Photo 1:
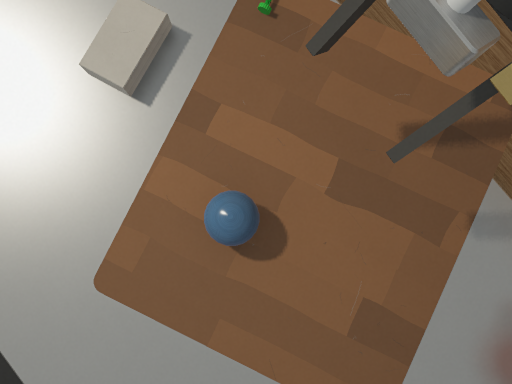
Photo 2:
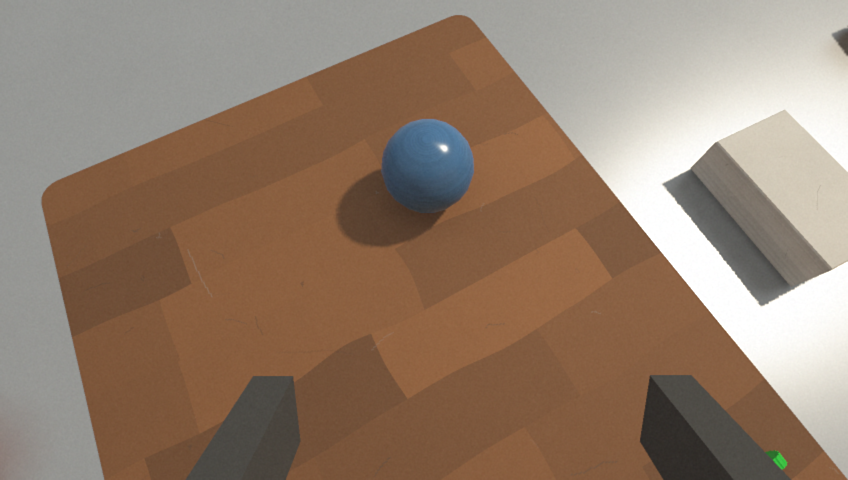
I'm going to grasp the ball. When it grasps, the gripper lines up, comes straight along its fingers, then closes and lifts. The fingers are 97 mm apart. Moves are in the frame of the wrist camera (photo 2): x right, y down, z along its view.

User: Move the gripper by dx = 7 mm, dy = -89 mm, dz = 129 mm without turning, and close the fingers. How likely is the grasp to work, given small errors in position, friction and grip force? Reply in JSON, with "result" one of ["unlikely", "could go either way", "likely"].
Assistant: {"result": "could go either way"}
